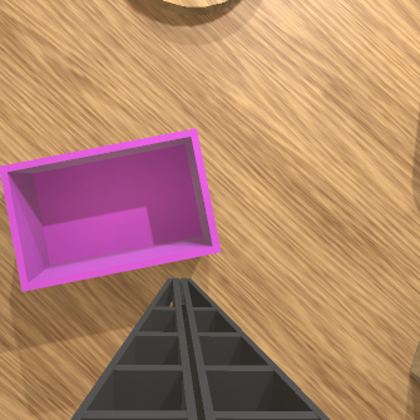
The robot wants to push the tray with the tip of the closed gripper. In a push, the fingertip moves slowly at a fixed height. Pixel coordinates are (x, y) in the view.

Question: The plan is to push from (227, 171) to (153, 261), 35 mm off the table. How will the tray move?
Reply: It slides, and turns clockwise by about 35° (seen from above).
